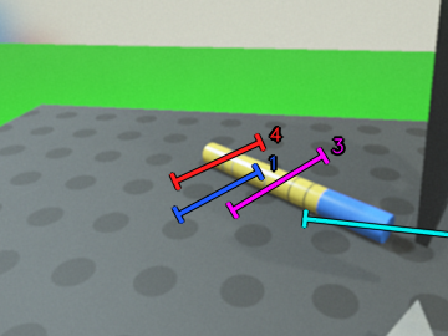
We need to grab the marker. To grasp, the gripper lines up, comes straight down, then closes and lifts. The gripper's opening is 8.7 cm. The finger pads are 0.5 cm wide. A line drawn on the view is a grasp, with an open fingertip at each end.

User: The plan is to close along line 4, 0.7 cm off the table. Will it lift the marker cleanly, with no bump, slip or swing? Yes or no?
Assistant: Yes
